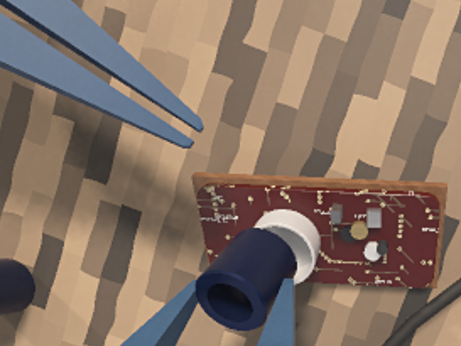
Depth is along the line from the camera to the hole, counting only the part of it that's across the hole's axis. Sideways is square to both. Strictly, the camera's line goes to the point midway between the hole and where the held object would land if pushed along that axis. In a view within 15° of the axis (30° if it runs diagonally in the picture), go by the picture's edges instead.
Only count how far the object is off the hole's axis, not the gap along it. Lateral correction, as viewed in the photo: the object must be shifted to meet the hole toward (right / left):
Right

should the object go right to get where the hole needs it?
yes

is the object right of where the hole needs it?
no

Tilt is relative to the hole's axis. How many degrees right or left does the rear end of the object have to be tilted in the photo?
7° right.

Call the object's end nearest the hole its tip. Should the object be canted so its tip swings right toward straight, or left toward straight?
Left

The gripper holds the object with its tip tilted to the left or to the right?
The tip is tilted to the right.

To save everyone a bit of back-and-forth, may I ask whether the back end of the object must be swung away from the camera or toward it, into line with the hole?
Toward

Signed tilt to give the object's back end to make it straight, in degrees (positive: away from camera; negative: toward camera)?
-10°

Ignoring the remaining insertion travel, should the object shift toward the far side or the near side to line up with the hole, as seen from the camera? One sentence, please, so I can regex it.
It should shift toward the far side.

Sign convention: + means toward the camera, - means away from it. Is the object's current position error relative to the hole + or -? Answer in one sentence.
The error is +.

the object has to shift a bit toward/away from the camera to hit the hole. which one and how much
away, 4 mm
